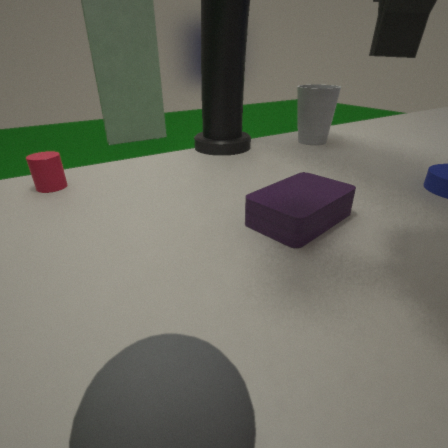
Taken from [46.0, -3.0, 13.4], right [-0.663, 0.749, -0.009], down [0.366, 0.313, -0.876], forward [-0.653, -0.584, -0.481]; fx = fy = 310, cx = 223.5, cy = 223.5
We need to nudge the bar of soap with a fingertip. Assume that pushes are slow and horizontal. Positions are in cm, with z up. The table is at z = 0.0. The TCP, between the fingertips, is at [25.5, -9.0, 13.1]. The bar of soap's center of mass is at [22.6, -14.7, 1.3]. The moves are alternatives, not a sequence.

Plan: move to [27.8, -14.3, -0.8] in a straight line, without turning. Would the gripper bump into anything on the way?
Yes.

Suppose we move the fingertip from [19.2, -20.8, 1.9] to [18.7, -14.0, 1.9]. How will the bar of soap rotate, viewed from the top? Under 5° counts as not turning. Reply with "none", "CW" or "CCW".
CW

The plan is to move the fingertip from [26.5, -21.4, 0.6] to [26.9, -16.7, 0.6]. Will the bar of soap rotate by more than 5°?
Yes.

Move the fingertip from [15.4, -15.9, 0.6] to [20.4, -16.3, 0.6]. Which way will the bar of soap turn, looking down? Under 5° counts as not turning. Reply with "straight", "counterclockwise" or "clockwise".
counterclockwise

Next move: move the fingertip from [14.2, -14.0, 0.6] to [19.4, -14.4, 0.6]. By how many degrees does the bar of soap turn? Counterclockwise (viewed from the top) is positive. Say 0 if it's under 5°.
0

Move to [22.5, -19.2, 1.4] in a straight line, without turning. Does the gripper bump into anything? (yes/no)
yes

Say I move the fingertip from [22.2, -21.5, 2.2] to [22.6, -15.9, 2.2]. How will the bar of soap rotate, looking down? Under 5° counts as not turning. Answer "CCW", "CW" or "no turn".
no turn

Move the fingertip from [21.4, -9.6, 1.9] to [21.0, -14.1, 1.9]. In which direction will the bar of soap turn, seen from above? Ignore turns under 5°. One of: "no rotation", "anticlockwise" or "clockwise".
anticlockwise

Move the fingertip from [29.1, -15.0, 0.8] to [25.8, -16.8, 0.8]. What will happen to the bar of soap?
It slides, and turns clockwise by about 20° (seen from above).

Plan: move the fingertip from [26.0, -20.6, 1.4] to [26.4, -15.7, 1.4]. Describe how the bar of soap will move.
It slides, and turns counterclockwise by about 25° (seen from above).

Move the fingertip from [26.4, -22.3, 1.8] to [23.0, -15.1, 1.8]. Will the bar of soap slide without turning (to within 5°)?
No.

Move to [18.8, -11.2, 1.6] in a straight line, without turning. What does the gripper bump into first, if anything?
The bar of soap
